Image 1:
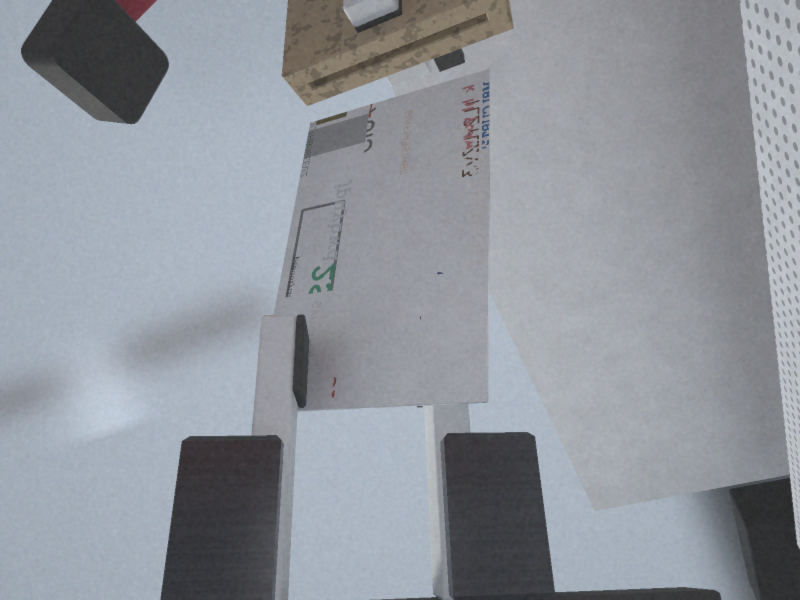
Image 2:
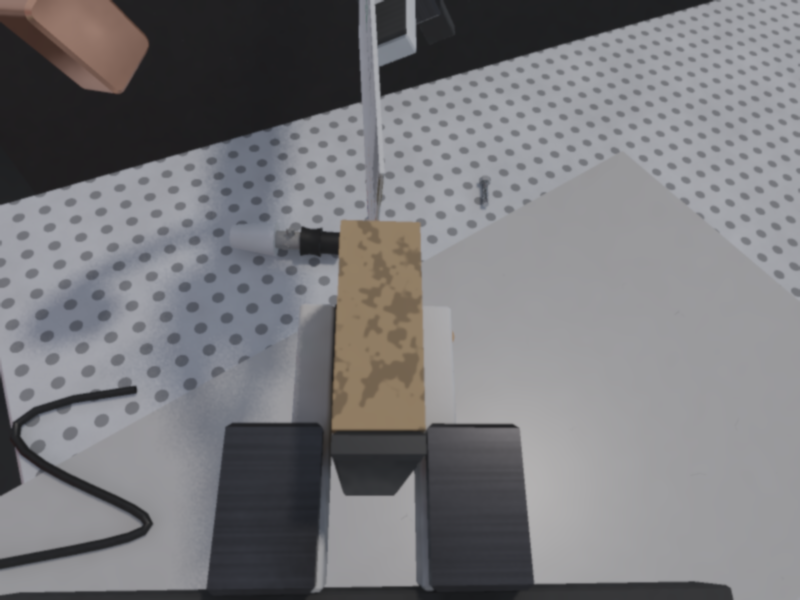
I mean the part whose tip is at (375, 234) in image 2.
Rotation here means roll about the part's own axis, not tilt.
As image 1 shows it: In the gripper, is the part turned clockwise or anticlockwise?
Anticlockwise
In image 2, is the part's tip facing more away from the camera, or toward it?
Toward
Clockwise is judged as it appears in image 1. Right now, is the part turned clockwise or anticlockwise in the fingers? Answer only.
Anticlockwise
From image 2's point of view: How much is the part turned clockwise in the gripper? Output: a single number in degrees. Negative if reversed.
+30
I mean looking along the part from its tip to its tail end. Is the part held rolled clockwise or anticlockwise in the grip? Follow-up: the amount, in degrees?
30° clockwise
